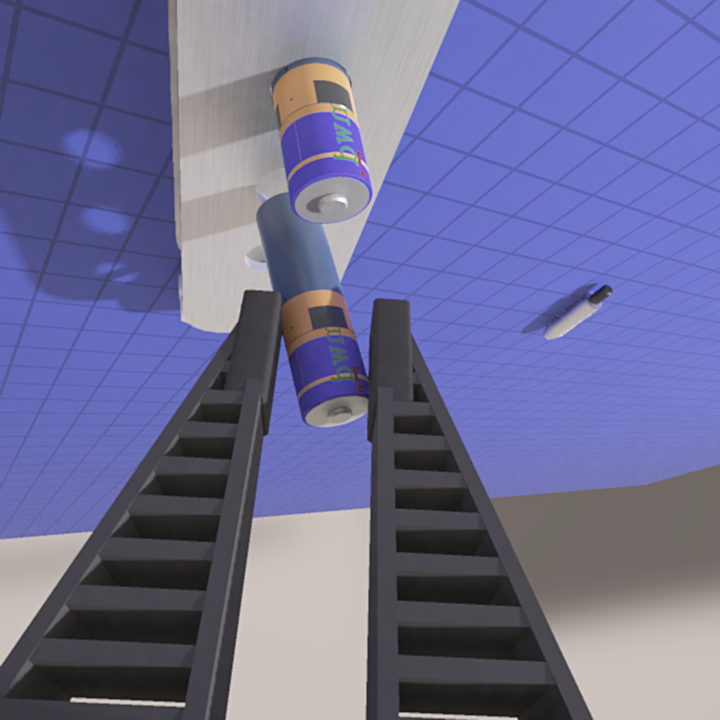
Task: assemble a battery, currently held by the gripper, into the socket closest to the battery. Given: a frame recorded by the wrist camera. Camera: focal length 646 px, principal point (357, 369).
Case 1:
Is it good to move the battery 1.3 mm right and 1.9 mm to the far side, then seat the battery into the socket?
Not yet. That move goes the wrong way. Swing the battery's rear end 4 degrees left and 7 degrees to the far side, pivoting on its tip. Shift the battery 1.3 mm right and 1.9 mm to the near side. Then slide it straight in.
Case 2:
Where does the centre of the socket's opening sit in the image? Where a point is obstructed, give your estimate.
(289, 188)
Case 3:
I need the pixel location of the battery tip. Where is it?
(287, 213)
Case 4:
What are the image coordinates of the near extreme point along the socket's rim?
(285, 167)
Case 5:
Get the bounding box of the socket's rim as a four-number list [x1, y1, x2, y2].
[255, 167, 322, 208]
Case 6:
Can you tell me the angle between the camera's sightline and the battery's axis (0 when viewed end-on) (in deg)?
49
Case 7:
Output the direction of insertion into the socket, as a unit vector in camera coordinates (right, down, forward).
[-0.17, -0.92, 0.34]
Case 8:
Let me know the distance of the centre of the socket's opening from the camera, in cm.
15.1 cm
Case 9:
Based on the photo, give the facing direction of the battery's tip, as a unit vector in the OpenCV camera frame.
[-0.25, -0.87, 0.44]
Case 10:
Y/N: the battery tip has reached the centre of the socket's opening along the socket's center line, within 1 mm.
No
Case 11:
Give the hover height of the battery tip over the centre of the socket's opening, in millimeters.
5.0
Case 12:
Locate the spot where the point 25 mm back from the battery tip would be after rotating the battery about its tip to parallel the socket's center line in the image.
(303, 312)
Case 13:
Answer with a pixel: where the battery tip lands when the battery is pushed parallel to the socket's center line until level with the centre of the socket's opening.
(284, 194)
